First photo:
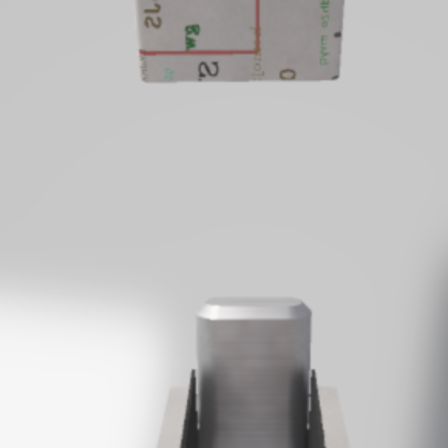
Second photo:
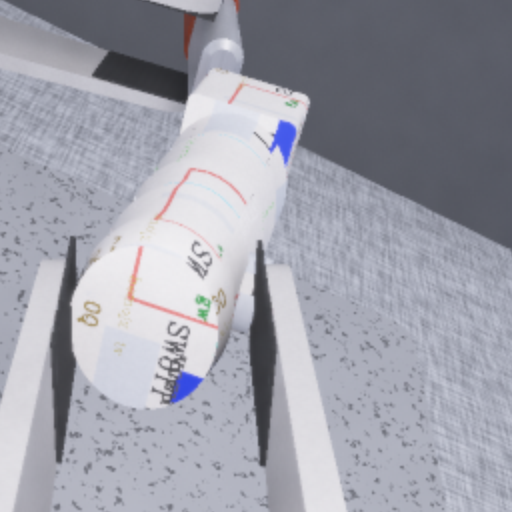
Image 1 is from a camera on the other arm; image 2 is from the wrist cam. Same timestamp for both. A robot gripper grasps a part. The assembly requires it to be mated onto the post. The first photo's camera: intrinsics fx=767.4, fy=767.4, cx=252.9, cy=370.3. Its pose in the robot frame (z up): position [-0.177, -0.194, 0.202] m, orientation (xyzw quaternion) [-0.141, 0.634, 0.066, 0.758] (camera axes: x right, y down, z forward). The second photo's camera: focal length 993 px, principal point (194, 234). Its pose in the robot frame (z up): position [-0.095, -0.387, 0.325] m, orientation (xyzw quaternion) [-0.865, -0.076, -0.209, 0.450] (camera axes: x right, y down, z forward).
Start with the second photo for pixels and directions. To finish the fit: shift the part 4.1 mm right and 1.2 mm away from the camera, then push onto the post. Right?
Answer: No. That move goes the wrong way. Swing the part's back end 14.4 degrees right and 5.6 degrees away from the camera, pivoting on its leading end. Shift the part 4.1 mm left and 1.2 mm away from the camera. Then push it straight on.
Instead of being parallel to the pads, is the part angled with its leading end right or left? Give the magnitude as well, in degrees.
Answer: Right, 15.0 degrees
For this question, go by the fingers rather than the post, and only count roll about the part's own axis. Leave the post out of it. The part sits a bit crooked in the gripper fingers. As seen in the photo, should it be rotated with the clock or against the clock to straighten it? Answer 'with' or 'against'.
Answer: against
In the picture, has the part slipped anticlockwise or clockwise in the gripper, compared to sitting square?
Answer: clockwise
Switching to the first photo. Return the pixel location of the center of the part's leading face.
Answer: (239, 64)
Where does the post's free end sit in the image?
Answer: (253, 301)
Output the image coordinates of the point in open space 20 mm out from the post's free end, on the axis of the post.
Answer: (253, 200)
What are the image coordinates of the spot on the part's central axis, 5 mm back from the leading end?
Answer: (238, 35)
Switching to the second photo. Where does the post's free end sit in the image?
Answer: (216, 85)
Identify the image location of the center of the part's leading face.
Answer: (240, 155)
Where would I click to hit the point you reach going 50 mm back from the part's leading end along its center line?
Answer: (180, 262)
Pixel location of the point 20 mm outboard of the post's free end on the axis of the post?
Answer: (218, 117)
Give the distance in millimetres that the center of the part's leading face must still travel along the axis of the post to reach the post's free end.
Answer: 44.0 mm
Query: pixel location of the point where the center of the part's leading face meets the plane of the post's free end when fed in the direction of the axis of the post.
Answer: (231, 79)
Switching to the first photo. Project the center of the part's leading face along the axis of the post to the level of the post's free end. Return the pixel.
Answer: (240, 297)
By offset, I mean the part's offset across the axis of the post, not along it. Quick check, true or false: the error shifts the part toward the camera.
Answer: False
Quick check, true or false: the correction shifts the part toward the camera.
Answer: True
